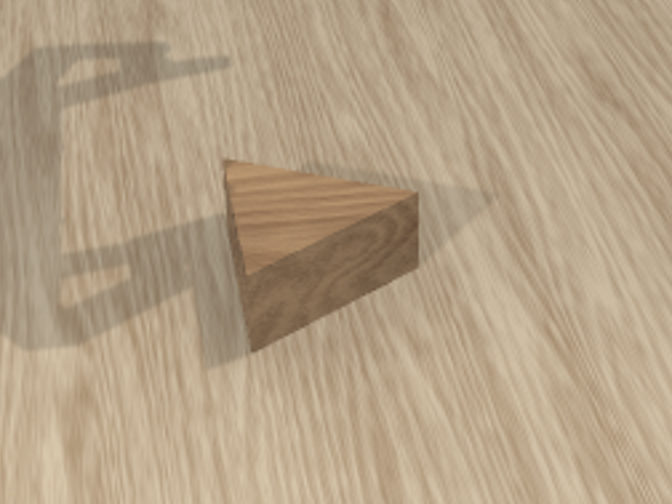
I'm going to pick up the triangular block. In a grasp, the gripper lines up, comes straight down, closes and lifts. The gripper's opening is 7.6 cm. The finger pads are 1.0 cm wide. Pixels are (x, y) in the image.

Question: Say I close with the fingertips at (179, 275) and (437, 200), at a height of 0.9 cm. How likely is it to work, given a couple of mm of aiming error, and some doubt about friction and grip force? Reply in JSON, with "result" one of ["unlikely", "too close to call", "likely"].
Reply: {"result": "too close to call"}
